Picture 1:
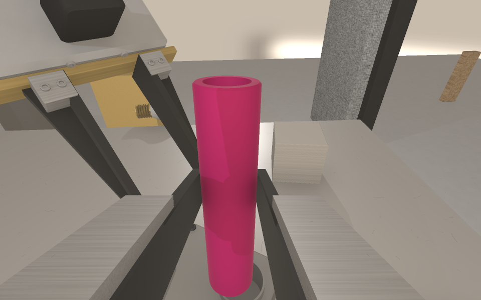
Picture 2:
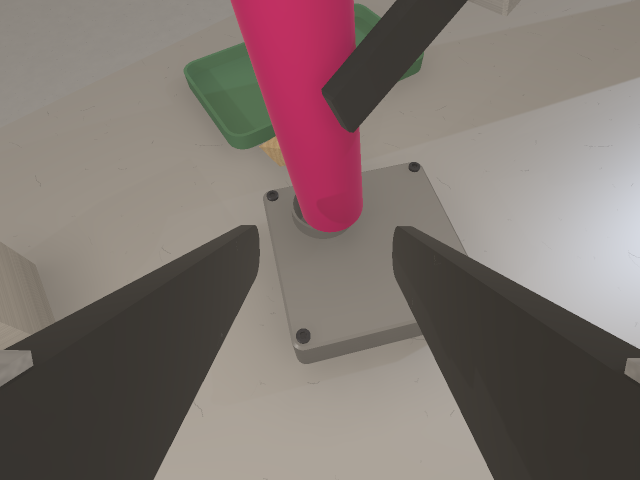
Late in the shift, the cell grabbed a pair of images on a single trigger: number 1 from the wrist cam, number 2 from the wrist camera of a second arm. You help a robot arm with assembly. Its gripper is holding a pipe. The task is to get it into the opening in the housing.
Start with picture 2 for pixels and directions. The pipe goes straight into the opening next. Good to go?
Not yet. Swing the pipe's tail end 6 degrees right and 4 degrees away from the camera, pivoting on its tip. Shift the pipe 4.3 mm left and 5.7 mm away from the camera. Then guide it straight in.
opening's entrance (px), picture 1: (241, 279)
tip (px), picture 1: (230, 274)
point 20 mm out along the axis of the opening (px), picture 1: (240, 263)
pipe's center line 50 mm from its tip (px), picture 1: (229, 219)
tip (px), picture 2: (331, 204)
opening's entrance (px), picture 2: (323, 202)
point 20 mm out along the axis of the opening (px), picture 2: (322, 176)
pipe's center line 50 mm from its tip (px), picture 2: (317, 130)
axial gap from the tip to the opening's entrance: 5.7 mm
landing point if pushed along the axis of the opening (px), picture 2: (331, 211)
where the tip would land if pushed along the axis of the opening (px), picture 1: (231, 278)
